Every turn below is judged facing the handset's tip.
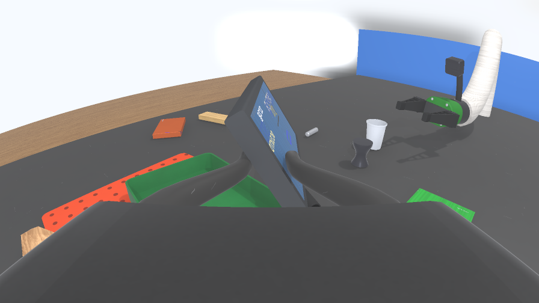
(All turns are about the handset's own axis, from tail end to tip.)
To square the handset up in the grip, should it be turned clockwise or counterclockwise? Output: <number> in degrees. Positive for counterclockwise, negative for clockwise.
31

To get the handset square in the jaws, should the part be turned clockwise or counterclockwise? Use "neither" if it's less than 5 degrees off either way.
counterclockwise
